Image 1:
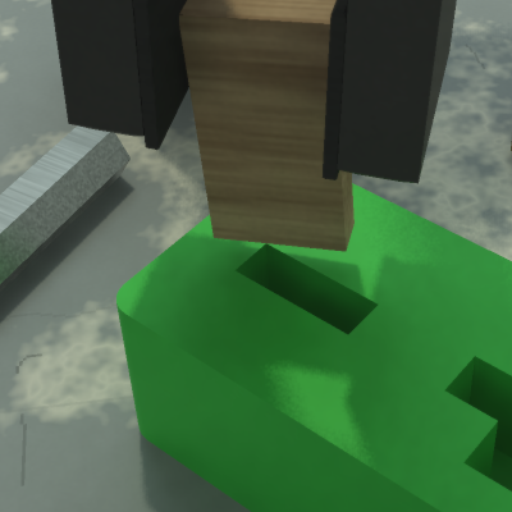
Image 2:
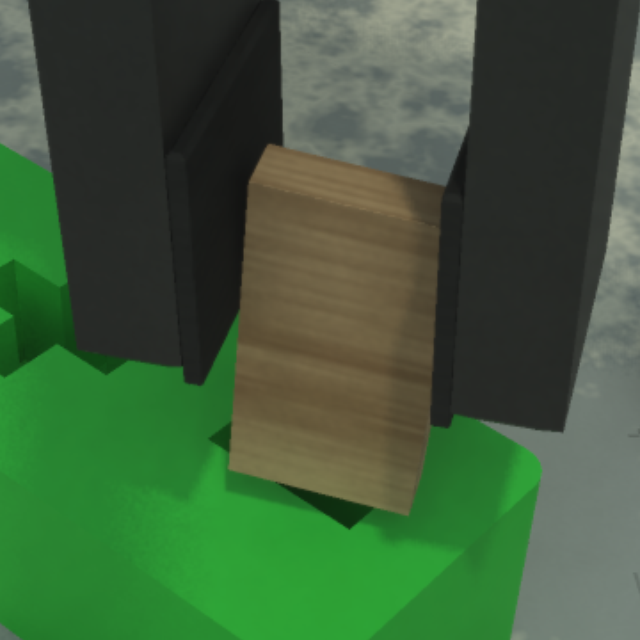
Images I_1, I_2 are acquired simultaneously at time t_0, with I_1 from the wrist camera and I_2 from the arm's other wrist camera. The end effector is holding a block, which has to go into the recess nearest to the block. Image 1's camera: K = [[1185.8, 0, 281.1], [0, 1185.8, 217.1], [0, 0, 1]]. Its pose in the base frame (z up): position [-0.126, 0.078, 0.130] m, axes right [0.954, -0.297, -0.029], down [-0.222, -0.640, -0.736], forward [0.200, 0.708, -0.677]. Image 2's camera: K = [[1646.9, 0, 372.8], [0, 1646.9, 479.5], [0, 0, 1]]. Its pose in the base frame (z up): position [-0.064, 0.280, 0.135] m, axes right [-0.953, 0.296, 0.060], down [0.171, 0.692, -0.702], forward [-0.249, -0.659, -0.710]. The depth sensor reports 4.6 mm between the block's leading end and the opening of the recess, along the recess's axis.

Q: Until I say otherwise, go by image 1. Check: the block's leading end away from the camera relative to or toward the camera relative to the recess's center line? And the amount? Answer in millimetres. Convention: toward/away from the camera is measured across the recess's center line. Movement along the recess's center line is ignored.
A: 5.3 mm away

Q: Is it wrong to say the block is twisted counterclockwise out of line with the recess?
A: No

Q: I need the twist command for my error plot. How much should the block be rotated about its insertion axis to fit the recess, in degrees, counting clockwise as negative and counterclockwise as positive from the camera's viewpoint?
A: -25.4°

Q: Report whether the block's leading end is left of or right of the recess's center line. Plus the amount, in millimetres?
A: 2.4 mm left

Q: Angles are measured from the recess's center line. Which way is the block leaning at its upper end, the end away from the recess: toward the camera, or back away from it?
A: Back away from it

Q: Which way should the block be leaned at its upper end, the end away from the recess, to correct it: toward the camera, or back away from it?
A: Toward the camera

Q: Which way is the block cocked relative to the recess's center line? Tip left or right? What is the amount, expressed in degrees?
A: 3.0 degrees right

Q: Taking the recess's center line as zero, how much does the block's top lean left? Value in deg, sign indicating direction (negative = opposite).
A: 3.0
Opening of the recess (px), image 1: (305, 287)
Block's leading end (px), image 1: (284, 230)
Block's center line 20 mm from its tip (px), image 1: (269, 98)
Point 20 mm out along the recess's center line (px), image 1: (302, 162)
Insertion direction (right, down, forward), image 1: [0.03, 0.74, 0.68]
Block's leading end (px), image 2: (325, 473)
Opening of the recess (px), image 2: (298, 466)
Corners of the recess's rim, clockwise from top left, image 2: (207, 438), (250, 406), (391, 494), (349, 529)
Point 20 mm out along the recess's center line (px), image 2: (304, 300)
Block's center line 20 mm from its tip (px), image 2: (347, 305)
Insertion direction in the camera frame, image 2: [-0.06, 0.70, 0.71]
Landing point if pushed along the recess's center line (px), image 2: (323, 507)
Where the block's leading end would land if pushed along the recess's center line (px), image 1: (285, 257)

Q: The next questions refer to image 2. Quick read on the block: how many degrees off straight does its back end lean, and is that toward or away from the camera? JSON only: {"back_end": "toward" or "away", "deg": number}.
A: {"back_end": "toward", "deg": 1.6}

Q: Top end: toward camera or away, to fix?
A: away
